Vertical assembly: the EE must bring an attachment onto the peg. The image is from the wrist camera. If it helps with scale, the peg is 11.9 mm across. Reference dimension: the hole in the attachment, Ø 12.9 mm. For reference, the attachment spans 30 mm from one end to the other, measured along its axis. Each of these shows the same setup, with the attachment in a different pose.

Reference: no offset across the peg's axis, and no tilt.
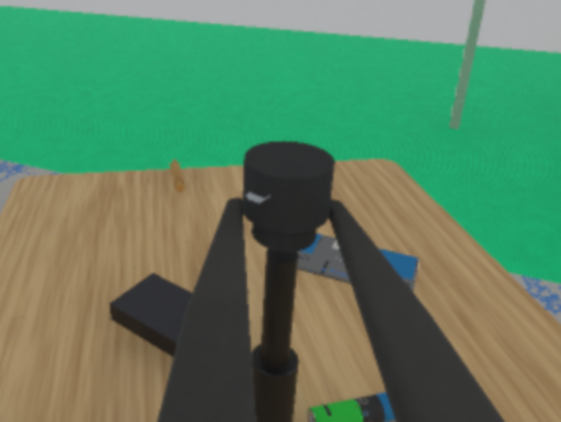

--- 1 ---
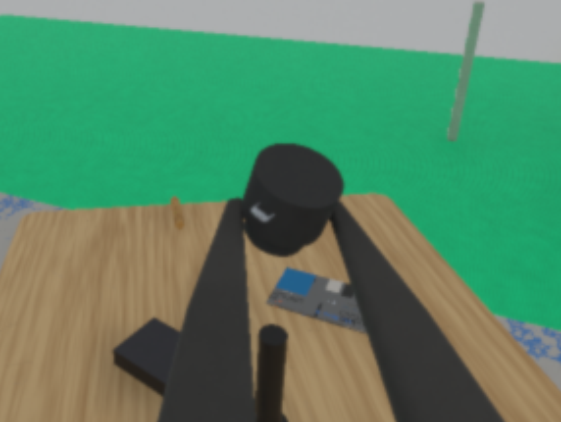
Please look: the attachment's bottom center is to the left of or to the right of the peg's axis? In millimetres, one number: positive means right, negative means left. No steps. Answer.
-1.9
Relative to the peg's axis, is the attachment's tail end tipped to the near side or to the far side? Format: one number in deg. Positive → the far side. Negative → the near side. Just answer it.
-16.1
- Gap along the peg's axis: 48.3 mm

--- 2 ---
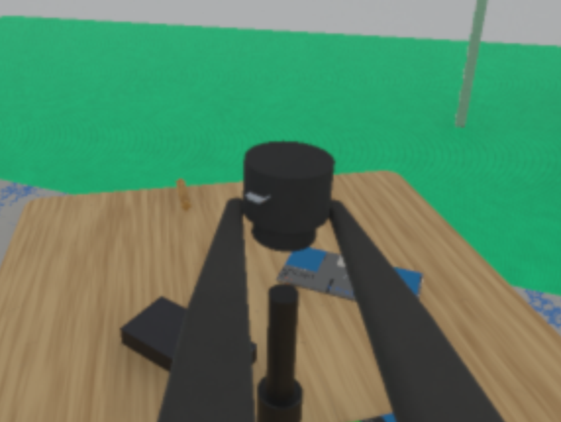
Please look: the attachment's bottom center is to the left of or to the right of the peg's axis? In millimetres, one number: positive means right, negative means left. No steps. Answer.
-0.8
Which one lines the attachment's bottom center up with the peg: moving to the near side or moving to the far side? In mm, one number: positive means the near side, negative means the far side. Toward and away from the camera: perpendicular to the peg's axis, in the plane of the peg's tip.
-1.2
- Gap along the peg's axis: 27.5 mm

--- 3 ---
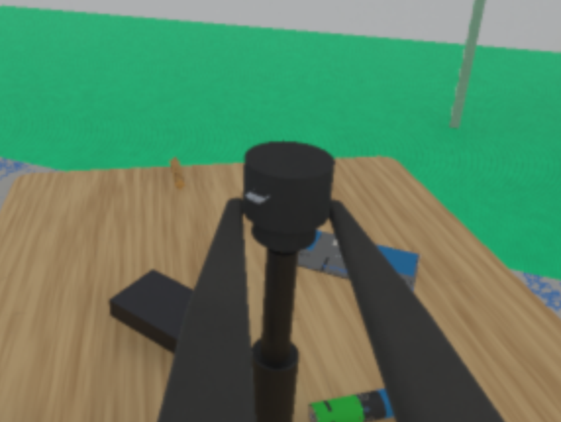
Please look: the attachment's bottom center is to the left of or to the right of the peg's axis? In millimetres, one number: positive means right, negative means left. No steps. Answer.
0.0
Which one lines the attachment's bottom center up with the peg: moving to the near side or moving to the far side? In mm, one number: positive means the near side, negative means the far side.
0.1
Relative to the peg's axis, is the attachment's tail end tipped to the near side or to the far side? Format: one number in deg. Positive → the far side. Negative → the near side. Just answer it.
0.1
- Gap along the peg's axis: 5.2 mm
